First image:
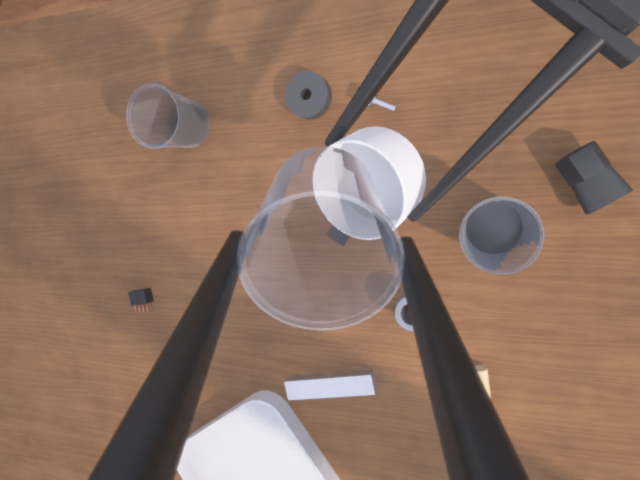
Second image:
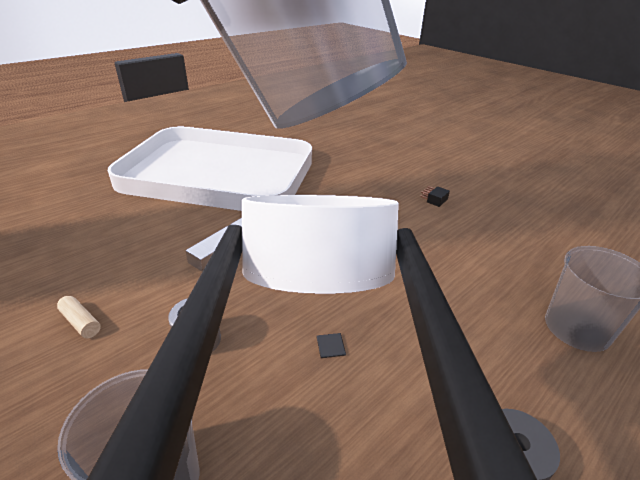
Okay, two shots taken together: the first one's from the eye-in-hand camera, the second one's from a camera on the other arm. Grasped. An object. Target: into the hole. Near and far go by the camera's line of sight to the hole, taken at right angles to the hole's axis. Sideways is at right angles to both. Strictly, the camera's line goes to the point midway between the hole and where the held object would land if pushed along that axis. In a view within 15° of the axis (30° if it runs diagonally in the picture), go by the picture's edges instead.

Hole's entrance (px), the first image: (356, 192)
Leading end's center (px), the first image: (323, 196)
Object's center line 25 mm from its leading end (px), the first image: (322, 223)
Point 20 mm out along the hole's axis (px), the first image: (336, 208)
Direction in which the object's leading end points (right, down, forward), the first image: [0.02, -0.51, 0.86]
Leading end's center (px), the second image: (338, 93)
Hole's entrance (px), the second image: (320, 199)
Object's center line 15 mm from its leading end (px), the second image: (317, 46)
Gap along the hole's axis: 34.1 mm
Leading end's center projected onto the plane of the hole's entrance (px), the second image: (335, 202)
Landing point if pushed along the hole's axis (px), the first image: (360, 170)

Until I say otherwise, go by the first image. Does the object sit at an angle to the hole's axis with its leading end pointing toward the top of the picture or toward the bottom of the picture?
Up

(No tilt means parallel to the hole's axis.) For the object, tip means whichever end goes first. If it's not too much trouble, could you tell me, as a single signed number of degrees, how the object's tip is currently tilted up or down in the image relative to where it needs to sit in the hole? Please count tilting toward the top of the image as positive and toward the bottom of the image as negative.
+20.5°

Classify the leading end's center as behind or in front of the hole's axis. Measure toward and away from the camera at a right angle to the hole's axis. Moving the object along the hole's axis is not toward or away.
In front

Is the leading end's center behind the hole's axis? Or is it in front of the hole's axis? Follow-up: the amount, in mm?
10.1 mm in front

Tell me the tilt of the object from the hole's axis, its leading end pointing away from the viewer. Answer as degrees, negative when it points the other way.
24.9

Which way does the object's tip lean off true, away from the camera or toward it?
Away

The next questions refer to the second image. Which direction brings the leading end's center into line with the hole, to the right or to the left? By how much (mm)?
5.1 mm left

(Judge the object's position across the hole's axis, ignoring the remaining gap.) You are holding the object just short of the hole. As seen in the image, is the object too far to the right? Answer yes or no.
Yes
